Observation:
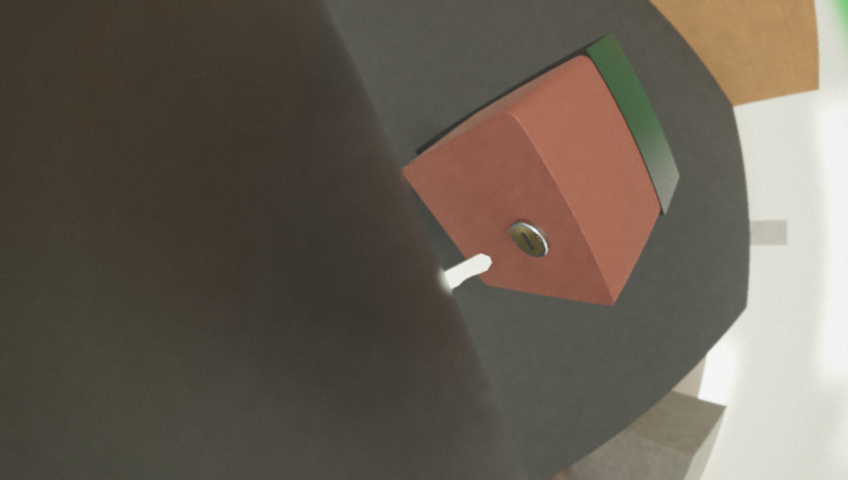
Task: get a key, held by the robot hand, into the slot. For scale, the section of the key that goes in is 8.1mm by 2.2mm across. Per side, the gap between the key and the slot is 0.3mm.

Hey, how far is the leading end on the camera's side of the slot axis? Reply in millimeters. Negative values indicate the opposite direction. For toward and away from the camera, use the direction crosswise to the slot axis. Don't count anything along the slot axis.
-13

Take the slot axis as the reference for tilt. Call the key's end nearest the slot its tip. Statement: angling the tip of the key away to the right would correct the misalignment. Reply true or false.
false

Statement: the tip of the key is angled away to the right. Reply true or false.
true

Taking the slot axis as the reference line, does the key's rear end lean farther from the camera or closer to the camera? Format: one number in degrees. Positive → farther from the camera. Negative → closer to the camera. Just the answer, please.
-1

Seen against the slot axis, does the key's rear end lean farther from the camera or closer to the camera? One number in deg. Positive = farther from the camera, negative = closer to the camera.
-1
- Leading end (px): x=489, y=259
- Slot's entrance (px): x=527, y=240
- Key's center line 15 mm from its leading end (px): x=458, y=276
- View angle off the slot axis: 58°
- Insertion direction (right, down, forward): [0.70, -0.65, 0.31]
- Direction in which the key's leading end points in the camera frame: [0.88, -0.41, 0.25]
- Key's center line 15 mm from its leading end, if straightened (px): x=465, y=285
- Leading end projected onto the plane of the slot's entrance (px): x=504, y=242
